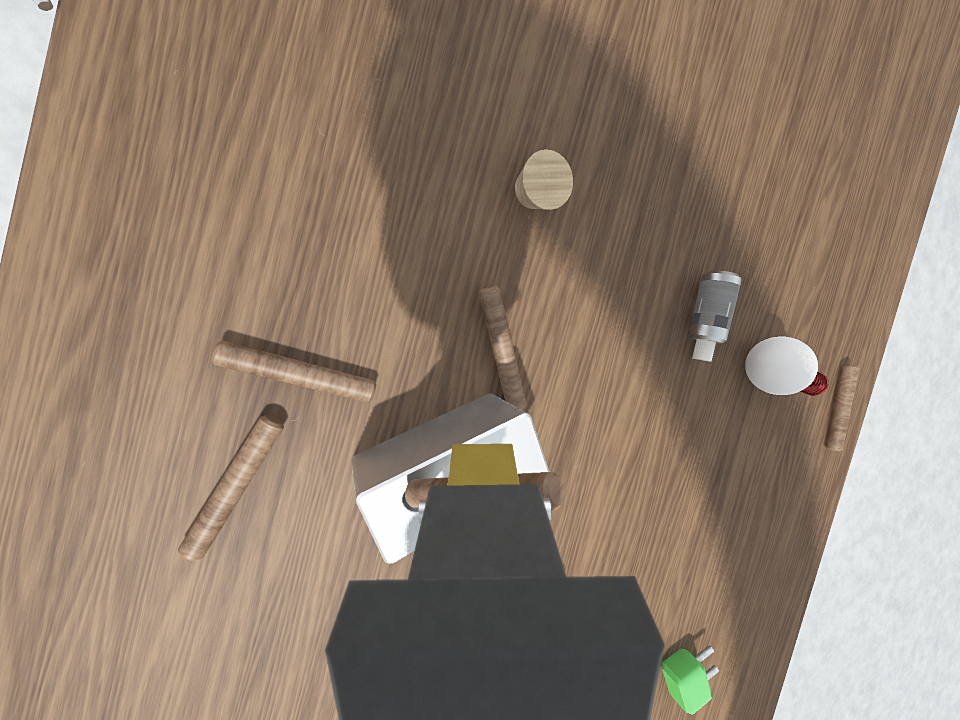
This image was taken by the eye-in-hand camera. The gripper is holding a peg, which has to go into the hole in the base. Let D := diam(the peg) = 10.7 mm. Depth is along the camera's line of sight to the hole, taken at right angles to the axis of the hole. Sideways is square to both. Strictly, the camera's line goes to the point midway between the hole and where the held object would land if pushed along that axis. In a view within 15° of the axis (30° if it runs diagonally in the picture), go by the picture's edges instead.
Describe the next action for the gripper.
Tilt the peg's tail end 34 degrees left and 8 degrees away from the camera, pivoting on its tip. Move the peg 4.2 mm away from the camera. Then slide it straight in.
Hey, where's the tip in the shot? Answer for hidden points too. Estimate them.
(413, 493)
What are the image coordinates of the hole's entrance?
(417, 497)
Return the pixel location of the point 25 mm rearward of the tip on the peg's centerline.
(457, 492)
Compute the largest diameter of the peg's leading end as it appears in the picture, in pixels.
21 px
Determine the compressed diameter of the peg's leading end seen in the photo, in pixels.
16 px
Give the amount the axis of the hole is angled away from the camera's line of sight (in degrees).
28 degrees
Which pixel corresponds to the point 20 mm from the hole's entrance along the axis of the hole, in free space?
(427, 522)
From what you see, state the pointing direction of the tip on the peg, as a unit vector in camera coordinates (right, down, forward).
[-0.73, 0.22, 0.65]
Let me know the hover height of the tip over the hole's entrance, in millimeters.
3.3 mm
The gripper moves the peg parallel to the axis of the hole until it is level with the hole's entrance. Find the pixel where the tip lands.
(412, 489)
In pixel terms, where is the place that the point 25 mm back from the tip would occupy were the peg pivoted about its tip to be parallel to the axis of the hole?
(427, 525)
